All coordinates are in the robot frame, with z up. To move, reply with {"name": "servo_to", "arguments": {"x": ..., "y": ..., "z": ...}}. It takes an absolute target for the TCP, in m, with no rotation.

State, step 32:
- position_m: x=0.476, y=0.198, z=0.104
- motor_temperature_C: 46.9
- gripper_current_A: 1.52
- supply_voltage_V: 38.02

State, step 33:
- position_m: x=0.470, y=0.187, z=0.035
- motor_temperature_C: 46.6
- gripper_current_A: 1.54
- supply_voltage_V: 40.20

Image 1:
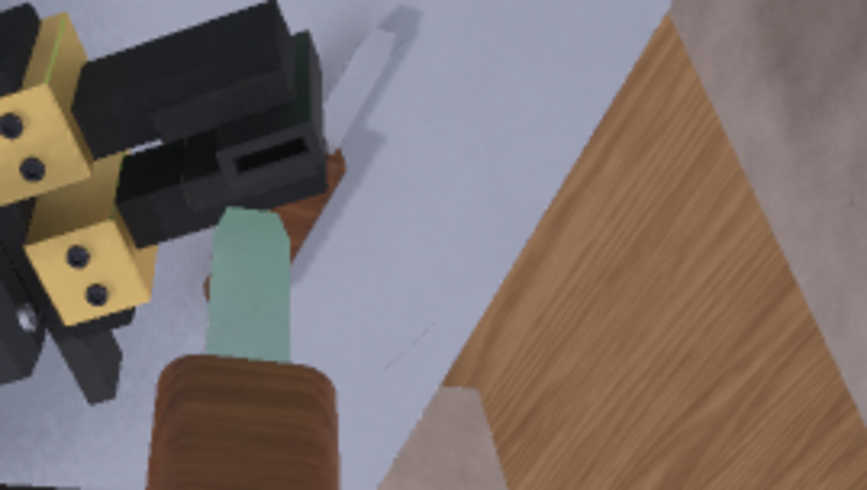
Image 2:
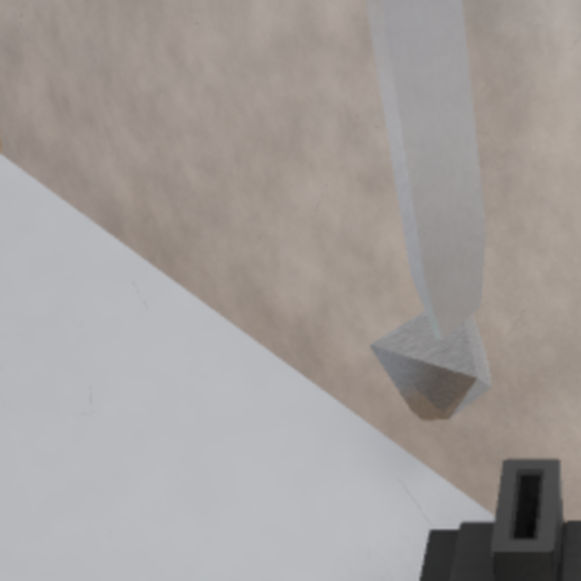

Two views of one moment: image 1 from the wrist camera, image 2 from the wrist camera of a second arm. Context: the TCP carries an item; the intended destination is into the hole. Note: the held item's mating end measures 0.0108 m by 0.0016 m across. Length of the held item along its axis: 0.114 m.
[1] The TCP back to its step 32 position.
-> {"name": "servo_to", "arguments": {"x": 0.476, "y": 0.198, "z": 0.104}}
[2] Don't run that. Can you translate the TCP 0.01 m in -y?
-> {"name": "servo_to", "arguments": {"x": 0.470, "y": 0.177, "z": 0.035}}
